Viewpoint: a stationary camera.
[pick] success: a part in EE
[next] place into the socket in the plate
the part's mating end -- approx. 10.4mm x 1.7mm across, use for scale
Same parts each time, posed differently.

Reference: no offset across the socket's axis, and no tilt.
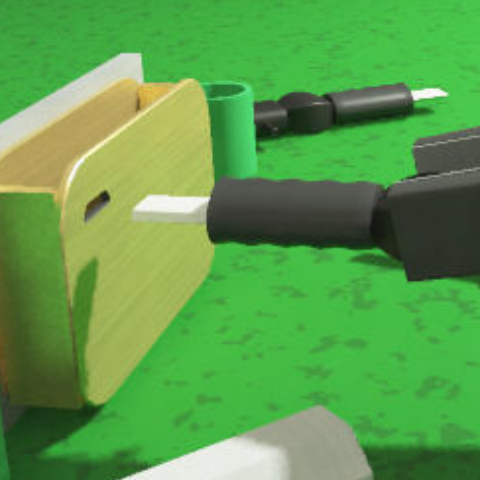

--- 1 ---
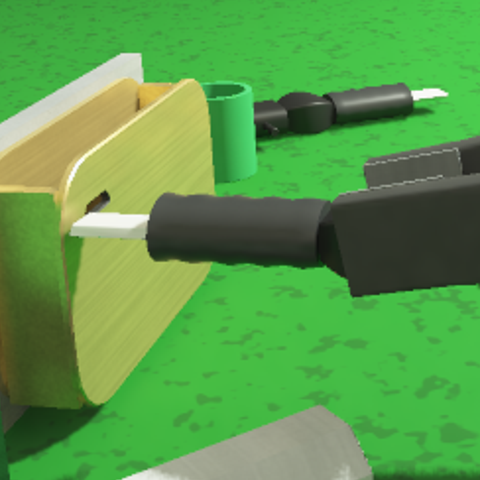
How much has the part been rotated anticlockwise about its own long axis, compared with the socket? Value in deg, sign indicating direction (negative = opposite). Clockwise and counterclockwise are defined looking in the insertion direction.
-4.6
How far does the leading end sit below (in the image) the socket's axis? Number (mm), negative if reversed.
3.4
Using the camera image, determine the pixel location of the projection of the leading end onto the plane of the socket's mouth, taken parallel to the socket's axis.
(74, 222)
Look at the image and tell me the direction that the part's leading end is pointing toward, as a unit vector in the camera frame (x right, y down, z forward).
[-0.98, -0.03, 0.20]

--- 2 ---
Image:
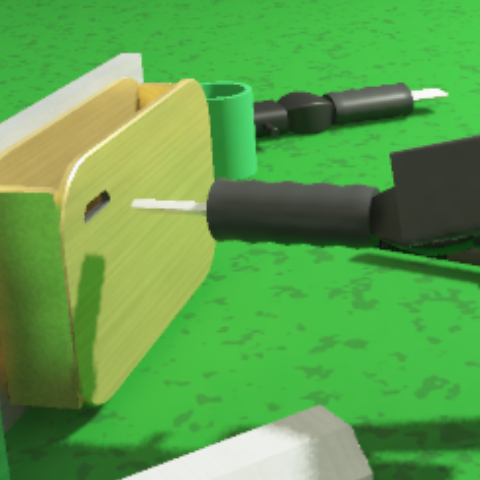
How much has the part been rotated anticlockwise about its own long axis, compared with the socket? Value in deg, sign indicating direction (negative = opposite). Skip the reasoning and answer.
-25.9
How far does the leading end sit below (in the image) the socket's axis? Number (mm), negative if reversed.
-0.2
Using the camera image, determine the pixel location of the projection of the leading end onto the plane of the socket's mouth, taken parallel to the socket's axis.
(102, 204)
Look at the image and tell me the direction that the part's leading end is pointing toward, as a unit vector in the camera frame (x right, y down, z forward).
[-0.98, -0.04, 0.18]

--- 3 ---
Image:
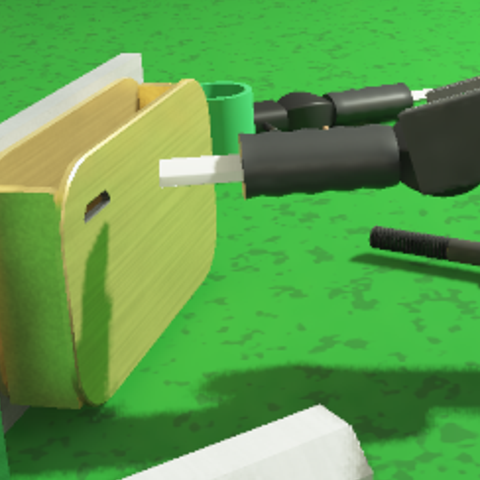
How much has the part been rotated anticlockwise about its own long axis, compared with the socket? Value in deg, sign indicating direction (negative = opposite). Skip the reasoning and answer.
5.9
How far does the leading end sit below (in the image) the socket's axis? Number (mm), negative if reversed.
-6.5
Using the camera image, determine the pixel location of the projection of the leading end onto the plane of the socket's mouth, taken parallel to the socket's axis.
(107, 170)
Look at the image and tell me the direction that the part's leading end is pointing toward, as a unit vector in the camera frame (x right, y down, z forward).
[-0.99, 0.07, -0.13]

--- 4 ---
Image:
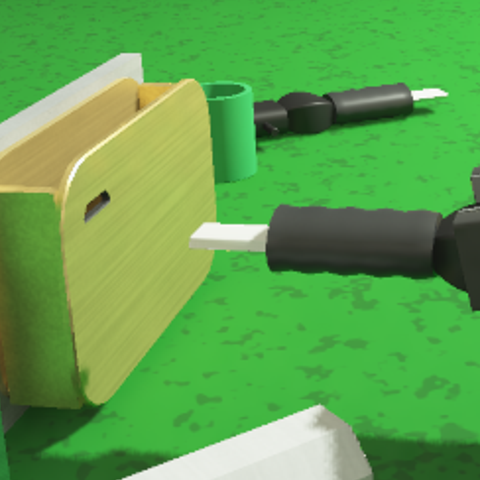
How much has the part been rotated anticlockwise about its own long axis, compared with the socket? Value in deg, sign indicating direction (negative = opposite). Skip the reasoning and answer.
-1.6
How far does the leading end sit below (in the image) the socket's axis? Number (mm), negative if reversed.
4.6
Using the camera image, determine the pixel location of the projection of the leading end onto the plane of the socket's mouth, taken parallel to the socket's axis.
(99, 230)
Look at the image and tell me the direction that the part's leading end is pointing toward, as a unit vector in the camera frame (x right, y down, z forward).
[-0.98, -0.03, 0.20]

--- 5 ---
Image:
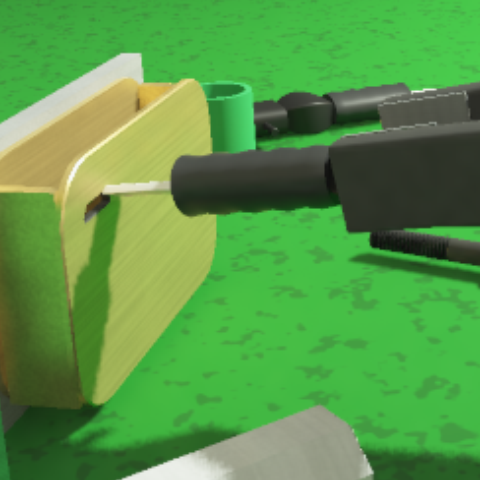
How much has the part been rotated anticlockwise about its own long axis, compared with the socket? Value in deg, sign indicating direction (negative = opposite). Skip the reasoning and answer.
-21.9
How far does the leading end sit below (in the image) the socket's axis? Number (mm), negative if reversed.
-2.7
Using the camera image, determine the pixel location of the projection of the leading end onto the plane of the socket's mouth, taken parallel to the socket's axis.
(112, 190)
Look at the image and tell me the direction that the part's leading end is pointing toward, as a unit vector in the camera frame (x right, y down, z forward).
[-0.96, 0.07, 0.26]

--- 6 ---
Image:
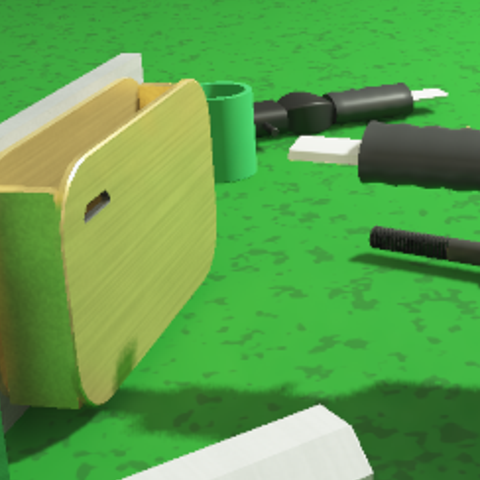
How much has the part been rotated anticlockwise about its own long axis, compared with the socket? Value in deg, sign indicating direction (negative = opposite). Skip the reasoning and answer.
4.8
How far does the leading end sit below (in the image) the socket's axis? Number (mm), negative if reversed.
-12.5
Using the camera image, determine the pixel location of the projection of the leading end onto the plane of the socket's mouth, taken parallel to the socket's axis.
(152, 142)
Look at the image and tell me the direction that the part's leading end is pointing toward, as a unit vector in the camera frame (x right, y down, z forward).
[-0.96, -0.08, 0.25]

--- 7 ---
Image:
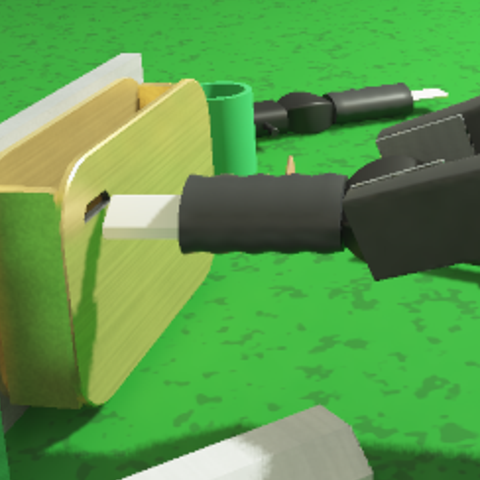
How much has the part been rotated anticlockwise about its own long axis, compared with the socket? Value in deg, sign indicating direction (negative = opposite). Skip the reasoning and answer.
28.5
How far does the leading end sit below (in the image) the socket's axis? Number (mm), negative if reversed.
1.6
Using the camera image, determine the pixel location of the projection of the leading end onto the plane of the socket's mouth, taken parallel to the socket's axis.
(97, 213)
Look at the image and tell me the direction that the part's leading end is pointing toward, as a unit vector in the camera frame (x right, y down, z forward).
[-0.99, 0.01, 0.14]
